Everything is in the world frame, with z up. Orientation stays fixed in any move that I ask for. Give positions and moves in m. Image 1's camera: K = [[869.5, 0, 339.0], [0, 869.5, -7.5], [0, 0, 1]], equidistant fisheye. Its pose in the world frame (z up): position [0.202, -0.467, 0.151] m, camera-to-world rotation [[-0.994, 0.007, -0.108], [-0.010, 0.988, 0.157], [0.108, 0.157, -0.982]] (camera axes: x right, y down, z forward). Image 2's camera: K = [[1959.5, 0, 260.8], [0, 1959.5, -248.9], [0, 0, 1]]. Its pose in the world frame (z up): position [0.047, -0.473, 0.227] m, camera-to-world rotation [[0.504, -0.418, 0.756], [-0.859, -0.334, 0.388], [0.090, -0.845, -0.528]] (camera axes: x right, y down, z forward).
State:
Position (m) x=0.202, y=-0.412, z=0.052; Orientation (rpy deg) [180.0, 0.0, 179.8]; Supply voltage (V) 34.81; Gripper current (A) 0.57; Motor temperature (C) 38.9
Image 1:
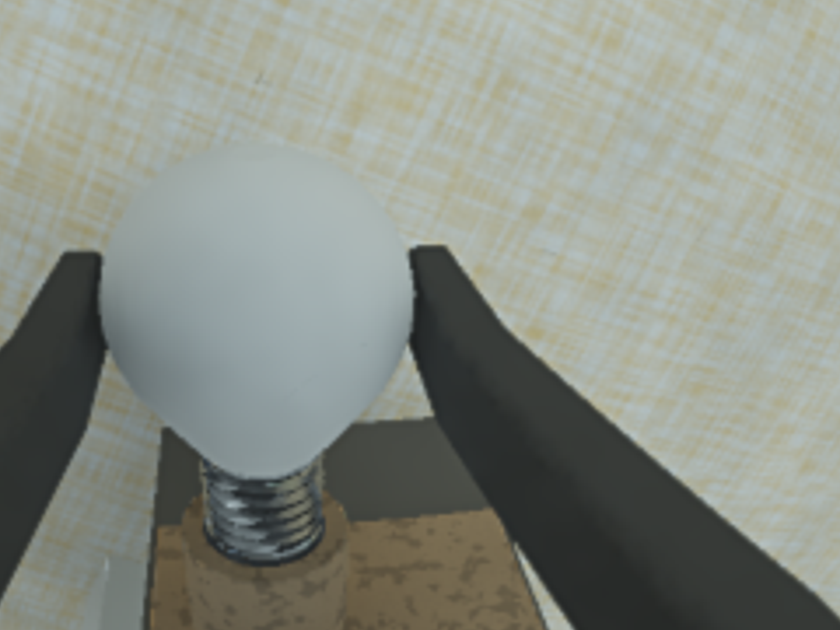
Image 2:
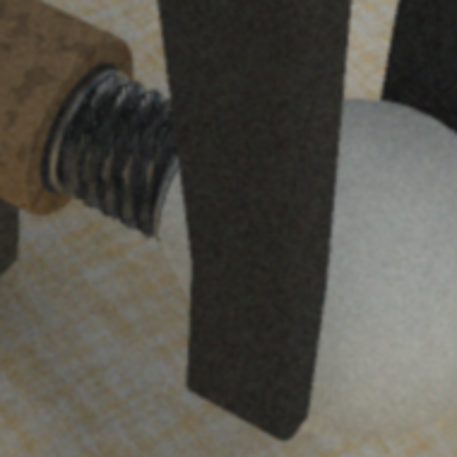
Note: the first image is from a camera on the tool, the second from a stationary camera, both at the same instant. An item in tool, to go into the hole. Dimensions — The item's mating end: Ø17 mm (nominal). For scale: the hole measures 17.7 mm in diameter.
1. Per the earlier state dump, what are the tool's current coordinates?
x=0.202, y=-0.412, z=0.052
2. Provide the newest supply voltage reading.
34.81 V
